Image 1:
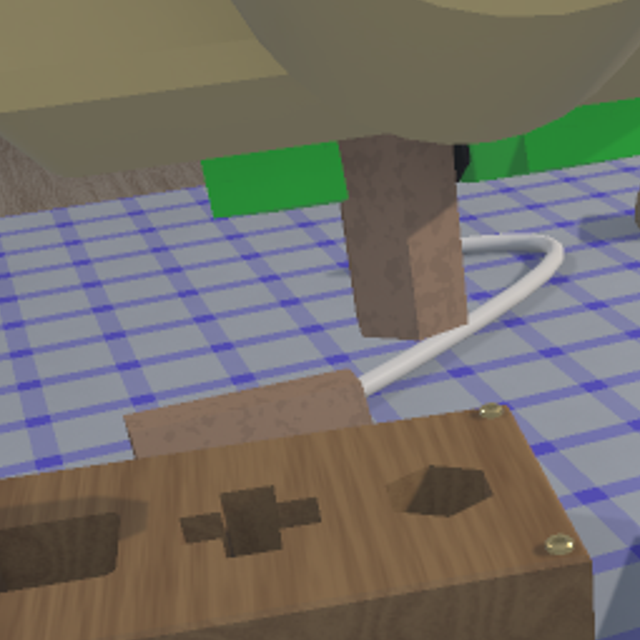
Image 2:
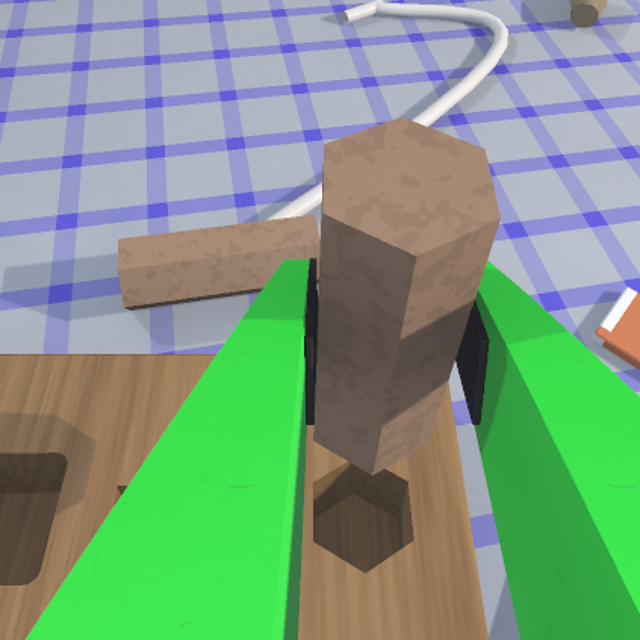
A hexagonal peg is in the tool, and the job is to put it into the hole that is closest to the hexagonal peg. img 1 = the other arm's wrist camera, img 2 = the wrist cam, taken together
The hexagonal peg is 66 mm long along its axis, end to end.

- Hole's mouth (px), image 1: (438, 490)
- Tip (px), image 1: (411, 319)
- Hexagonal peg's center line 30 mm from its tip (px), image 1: (393, 170)
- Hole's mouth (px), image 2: (362, 510)
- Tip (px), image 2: (369, 410)
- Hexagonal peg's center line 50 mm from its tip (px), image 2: (395, 254)
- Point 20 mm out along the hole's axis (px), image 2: (368, 476)
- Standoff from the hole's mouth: 37.6 mm
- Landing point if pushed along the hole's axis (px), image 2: (358, 483)
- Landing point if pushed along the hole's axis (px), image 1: (431, 478)

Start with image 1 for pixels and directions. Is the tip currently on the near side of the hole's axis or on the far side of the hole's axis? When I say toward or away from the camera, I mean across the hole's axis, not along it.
Far side

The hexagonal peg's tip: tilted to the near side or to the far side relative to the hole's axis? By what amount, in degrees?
0°

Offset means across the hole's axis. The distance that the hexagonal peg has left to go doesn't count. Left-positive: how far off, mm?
1.4 mm

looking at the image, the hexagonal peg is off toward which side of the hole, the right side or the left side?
the left side

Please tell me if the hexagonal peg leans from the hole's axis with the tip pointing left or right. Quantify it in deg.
0°

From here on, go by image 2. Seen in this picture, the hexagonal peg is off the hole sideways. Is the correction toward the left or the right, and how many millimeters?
Toward the right, 2.1 mm

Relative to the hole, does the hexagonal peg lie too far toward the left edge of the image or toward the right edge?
It lies too far toward the left edge.
